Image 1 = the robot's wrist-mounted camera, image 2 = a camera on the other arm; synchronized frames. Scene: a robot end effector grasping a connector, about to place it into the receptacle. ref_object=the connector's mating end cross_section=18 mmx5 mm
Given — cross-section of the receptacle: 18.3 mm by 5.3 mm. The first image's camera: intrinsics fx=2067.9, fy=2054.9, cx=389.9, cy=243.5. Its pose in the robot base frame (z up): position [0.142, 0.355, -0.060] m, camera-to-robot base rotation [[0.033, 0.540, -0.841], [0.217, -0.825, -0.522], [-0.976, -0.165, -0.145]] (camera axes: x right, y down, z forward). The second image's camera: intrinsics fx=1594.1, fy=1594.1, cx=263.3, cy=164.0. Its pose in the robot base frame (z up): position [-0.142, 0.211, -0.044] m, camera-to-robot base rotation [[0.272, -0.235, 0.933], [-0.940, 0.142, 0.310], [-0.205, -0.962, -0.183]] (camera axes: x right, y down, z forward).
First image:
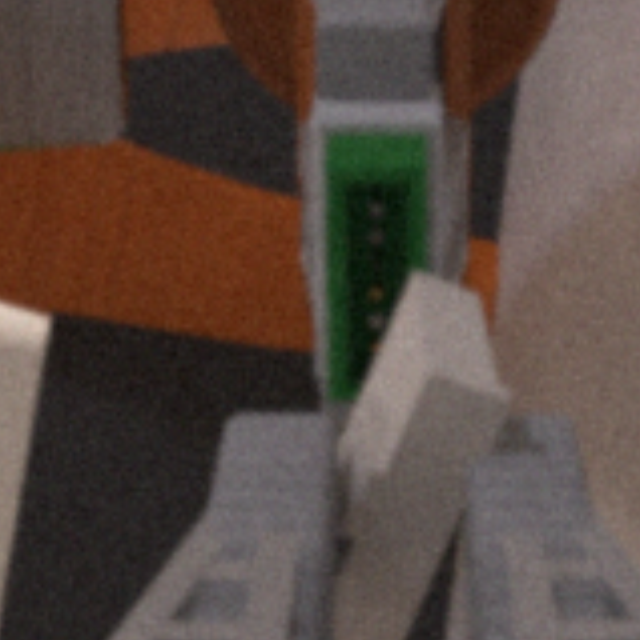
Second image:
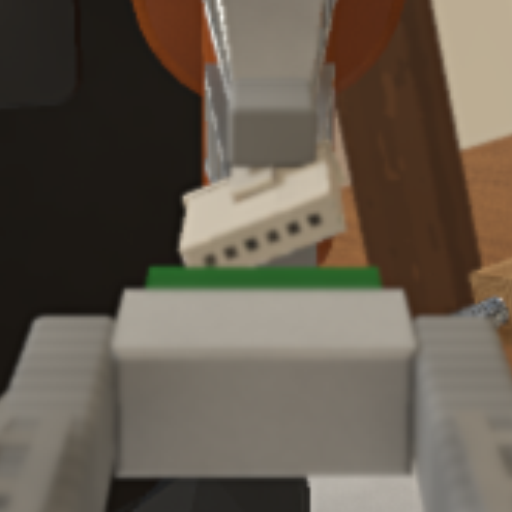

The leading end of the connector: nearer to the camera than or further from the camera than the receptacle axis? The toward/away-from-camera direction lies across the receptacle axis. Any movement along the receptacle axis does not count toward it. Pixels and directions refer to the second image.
Further
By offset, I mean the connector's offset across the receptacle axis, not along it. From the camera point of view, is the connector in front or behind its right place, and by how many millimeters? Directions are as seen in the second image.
Behind, 1.9 mm
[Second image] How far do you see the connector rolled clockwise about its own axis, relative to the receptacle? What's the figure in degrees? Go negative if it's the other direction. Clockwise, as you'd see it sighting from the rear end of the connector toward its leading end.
22
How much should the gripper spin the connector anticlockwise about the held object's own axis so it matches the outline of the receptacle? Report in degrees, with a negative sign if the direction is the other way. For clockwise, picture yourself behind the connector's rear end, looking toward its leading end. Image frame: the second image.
22
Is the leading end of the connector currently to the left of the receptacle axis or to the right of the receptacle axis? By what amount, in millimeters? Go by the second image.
0.2 mm left
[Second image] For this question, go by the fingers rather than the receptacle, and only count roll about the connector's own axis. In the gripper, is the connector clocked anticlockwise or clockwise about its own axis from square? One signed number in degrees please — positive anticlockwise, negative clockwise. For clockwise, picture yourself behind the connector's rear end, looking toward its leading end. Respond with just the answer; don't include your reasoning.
-22
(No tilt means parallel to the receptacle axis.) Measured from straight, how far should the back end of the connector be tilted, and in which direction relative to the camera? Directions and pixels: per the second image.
2°, toward the camera
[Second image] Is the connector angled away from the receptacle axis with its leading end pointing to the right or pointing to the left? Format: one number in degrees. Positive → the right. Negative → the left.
-1
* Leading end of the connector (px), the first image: [399, 389]
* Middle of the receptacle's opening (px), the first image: [376, 285]
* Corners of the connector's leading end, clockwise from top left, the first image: [414, 268], [478, 293], [385, 505], [322, 483]
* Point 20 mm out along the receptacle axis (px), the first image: [374, 367]
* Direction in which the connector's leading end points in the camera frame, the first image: [-0.03, -0.30, 0.95]
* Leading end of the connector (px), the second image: [262, 240]
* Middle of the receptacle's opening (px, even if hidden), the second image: [263, 307]
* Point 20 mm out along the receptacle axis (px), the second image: [263, 239]
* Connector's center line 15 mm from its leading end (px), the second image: [263, 203]
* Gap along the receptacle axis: 25.1 mm
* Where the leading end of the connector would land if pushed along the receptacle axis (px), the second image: [262, 325]
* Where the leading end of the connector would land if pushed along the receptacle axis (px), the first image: [399, 283]
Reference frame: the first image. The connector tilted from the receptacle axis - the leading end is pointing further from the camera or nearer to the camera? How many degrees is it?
1 degree nearer
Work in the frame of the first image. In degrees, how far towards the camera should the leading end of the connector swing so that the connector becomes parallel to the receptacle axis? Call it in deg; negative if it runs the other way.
-1
